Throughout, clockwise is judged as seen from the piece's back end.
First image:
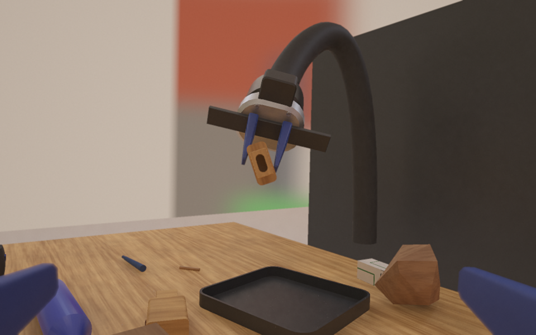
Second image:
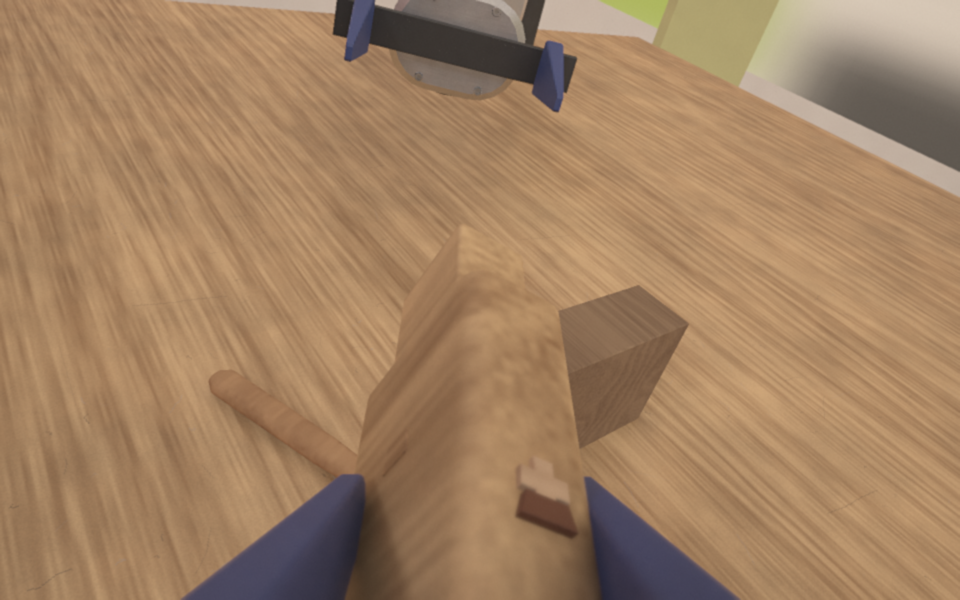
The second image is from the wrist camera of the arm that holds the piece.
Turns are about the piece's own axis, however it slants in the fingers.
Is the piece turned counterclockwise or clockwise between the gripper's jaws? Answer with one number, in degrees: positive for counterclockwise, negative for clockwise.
-32
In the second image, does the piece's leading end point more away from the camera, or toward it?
away
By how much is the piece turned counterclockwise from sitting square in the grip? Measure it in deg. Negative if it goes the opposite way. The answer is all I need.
-32
